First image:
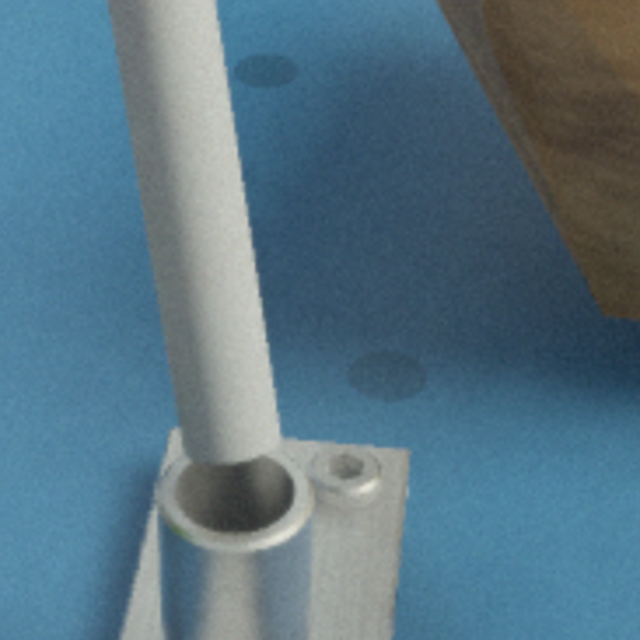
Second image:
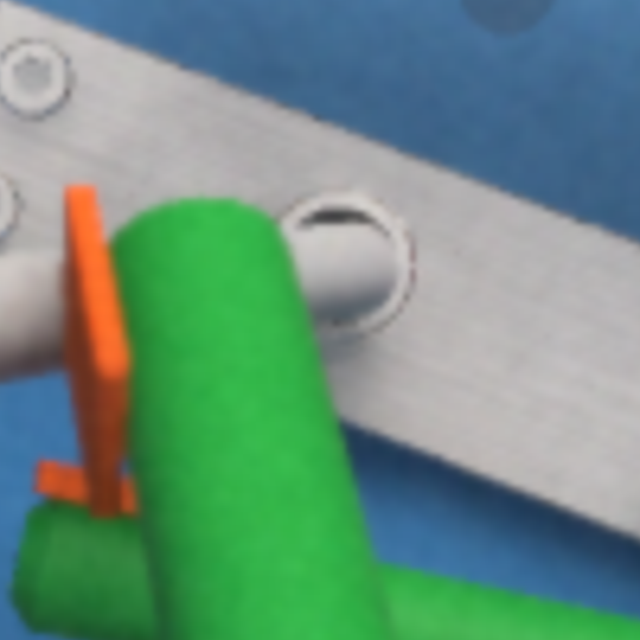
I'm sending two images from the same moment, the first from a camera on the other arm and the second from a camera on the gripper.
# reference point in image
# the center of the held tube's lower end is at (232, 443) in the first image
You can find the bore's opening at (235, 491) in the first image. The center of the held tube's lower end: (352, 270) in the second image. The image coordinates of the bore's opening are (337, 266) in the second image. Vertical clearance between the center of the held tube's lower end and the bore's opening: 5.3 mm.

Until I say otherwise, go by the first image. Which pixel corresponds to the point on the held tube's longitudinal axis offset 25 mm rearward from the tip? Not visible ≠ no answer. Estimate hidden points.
(176, 95)
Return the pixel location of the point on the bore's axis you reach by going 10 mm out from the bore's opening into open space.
(234, 385)
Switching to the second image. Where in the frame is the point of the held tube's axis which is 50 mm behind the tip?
(71, 309)
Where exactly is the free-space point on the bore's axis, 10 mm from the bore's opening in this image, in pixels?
(346, 264)
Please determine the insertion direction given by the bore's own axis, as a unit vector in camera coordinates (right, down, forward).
[0.17, -0.05, 0.98]
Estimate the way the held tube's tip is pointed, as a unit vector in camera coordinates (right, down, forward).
[0.52, -0.10, 0.85]
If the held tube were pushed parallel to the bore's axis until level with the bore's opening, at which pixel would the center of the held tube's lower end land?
(347, 271)
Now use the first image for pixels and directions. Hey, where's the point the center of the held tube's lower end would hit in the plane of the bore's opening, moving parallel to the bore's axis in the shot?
(232, 498)
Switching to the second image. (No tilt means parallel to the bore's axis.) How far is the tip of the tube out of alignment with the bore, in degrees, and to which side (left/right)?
22 degrees, right
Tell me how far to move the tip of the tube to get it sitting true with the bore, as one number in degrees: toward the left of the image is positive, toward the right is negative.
22°
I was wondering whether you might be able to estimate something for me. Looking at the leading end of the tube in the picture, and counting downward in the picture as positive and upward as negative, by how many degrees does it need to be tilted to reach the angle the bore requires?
+3°
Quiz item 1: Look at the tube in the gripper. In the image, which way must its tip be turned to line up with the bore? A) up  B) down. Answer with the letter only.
B
